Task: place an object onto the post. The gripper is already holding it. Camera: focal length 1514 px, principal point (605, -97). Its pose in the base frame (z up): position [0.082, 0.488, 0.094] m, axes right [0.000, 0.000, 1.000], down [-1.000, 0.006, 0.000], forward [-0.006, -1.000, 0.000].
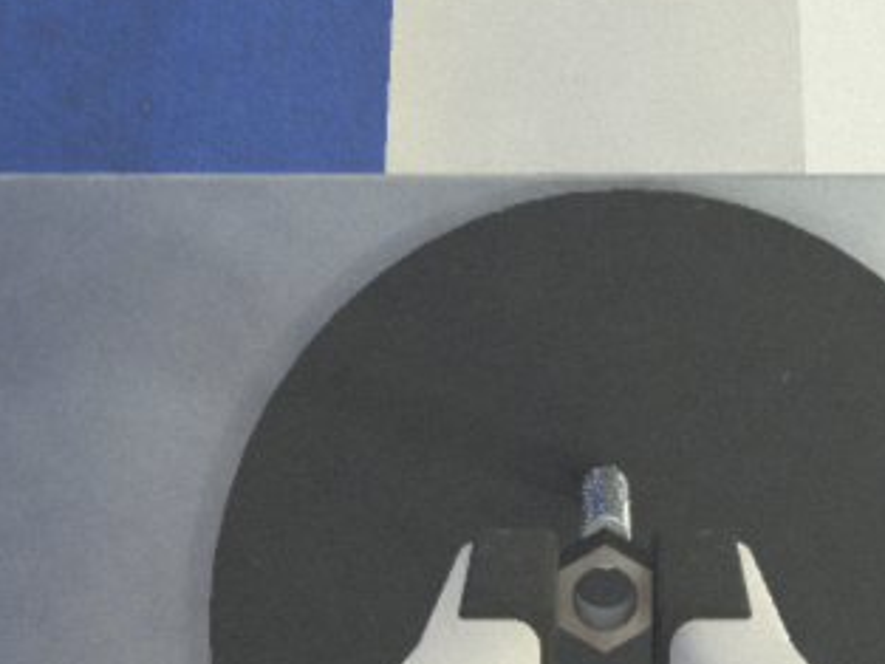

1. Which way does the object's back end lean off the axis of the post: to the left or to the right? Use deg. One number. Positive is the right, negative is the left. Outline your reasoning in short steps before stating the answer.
Leading end at (605, 576)
10 mm back along its center line: (605, 621)
If it were straight, that would be at (605, 611)
The difference has a component of 0.1 px to the right
At about 10.02 px/mm, that's 0.1 / 10.02 = 0.0 mm
Its back end leans asin(0.0 / 10) = 0° that way
So: 0
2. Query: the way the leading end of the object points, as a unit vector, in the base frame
[-0.01, -1.00, 0.00]
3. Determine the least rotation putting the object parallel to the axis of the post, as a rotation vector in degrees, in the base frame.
[0, 0, -5]
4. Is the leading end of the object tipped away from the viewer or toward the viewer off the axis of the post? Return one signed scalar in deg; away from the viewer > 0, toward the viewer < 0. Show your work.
Leading end at (605, 576)
10 mm back along its center line: (605, 621)
If it were straight, that would be at (605, 611)
The difference has a component of 9.7 px away from the viewer
At about 10.41 px/mm, that's 9.7 / 10.41 = 0.9 mm
Its back end leans asin(0.9 / 10) = 5° that way, so its leading end points toward the viewer
So: -5
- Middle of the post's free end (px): (605, 542)
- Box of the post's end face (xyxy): [579, 516, 630, 568]
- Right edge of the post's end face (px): (630, 542)
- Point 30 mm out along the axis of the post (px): (605, 647)
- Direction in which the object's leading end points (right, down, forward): [0.00, 0.00, 1.00]
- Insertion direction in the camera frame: [0.00, 0.09, 1.00]
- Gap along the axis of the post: 9.9 mm
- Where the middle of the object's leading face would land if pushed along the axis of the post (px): (605, 546)
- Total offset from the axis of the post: 0.4 mm
